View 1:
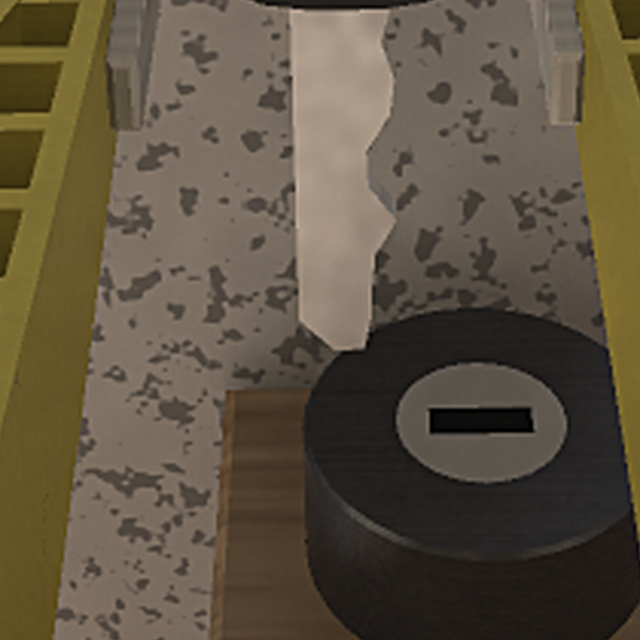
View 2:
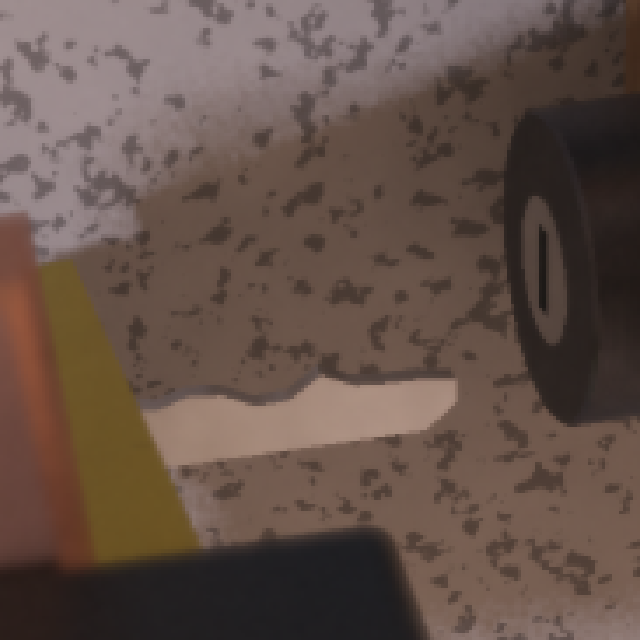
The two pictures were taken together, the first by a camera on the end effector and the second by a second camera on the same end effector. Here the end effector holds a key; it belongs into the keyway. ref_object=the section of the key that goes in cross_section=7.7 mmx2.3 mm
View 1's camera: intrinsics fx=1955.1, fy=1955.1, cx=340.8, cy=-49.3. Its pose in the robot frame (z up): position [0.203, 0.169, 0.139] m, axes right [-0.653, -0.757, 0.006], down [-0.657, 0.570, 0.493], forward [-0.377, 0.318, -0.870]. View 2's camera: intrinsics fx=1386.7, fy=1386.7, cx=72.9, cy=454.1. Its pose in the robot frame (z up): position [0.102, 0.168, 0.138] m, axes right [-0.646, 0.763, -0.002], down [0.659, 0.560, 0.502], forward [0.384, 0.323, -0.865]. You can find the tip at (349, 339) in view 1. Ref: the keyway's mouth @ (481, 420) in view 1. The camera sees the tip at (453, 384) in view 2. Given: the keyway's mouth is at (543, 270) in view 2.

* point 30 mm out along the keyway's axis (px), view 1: (490, 111)
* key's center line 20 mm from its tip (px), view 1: (346, 129)
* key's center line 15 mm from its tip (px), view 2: (296, 408)
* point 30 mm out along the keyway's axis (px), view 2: (215, 321)
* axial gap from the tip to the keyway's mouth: 8.4 mm
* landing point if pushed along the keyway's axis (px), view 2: (542, 371)
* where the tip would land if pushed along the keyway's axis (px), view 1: (350, 420)
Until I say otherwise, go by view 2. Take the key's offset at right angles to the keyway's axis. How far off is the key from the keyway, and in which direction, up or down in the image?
9.3 mm down
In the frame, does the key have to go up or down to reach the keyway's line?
It has to go up in the frame.
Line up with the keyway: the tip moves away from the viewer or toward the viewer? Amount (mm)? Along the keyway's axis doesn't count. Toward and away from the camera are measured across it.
5.1 mm toward
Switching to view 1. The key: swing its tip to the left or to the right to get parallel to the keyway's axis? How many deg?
0°
